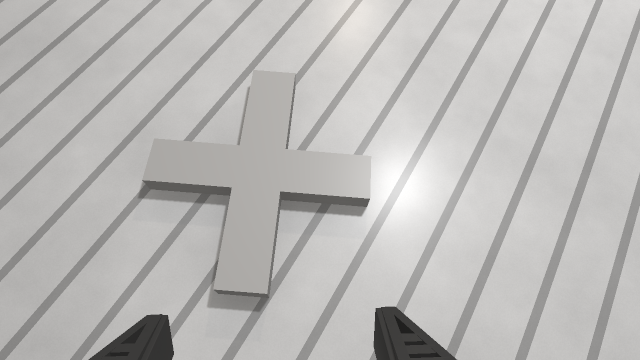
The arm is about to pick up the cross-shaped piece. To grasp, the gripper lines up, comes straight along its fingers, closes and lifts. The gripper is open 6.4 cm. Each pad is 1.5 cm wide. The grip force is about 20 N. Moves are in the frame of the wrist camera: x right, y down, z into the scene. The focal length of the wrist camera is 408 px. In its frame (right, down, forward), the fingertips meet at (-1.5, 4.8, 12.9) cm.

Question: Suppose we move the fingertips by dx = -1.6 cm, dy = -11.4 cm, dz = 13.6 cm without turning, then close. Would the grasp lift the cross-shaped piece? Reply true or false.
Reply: false
